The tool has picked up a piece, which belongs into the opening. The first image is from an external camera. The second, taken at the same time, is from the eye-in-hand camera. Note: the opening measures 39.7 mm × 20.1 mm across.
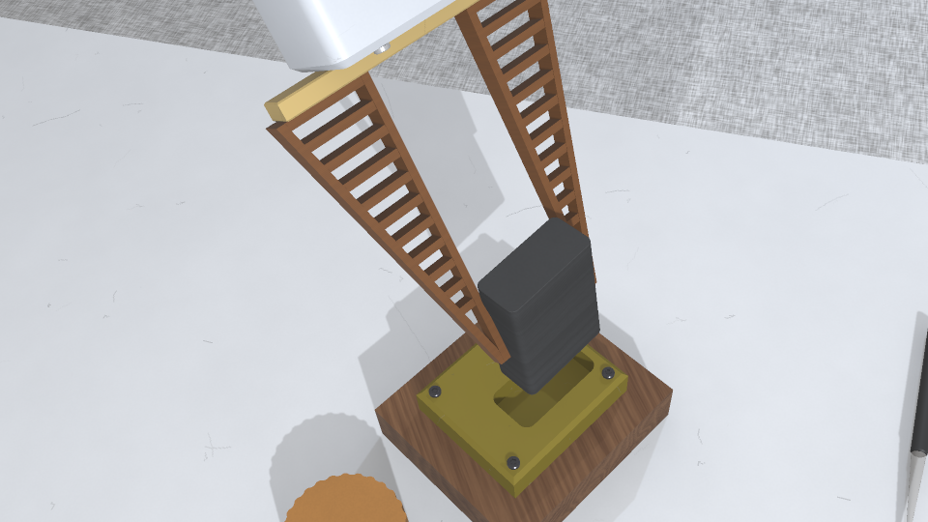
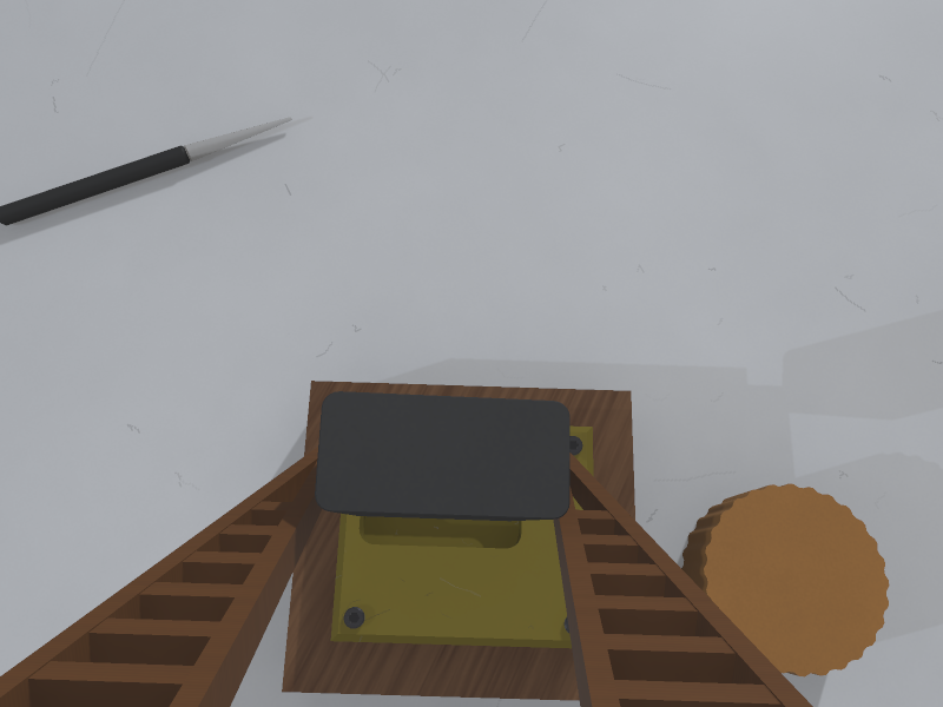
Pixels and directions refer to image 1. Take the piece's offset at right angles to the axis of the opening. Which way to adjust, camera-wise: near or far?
Far.
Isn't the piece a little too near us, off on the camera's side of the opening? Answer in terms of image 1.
Yes
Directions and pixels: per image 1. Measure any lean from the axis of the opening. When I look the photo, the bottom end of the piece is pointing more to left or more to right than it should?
right
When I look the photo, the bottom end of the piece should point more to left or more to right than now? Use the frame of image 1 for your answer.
left
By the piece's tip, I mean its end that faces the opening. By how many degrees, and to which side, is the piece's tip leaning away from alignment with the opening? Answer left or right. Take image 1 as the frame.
5 degrees, right
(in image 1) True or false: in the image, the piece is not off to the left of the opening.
True
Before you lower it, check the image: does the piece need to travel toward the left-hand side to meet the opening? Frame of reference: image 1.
Yes
